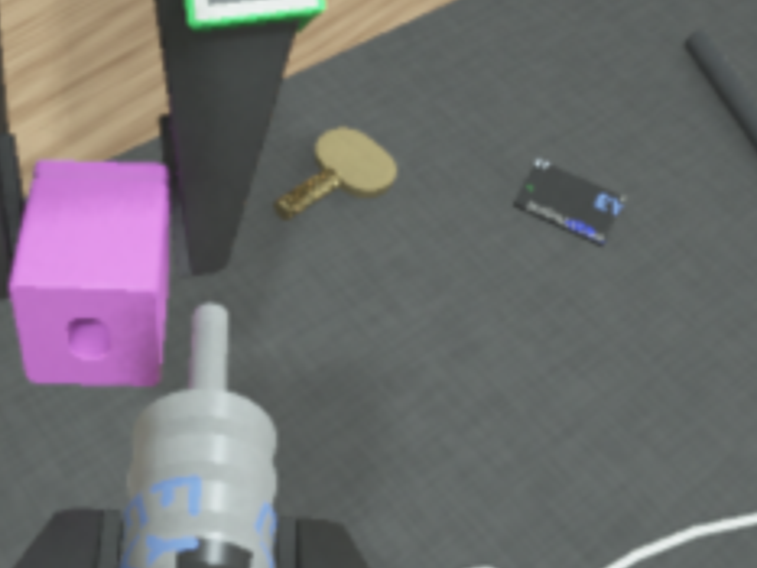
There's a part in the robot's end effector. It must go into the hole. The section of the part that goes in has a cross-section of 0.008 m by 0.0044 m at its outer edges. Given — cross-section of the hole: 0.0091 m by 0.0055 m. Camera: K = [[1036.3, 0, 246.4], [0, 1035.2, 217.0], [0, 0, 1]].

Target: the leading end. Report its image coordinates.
(210, 322)
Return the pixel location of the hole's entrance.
(88, 338)
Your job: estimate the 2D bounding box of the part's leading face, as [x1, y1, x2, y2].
[193, 304, 226, 339]
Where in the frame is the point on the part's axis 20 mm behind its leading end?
(203, 457)
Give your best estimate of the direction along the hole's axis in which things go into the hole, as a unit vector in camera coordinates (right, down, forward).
[0.01, -0.73, 0.68]
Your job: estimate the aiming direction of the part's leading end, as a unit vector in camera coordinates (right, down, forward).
[0.02, -0.72, 0.69]
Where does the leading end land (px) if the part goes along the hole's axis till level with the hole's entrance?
(210, 321)
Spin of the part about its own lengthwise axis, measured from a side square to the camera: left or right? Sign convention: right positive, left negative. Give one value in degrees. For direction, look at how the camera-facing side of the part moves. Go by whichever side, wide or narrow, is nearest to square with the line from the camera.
2
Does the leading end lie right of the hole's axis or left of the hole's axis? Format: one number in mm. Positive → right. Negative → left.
15.7
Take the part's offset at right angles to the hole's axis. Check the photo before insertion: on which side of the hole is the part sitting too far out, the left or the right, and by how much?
The right, 15.7 mm
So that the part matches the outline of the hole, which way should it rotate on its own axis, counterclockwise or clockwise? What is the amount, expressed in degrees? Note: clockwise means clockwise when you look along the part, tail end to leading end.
2 deg counterclockwise
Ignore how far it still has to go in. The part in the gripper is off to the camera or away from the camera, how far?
To the camera, 6.0 mm.
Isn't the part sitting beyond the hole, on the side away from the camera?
No
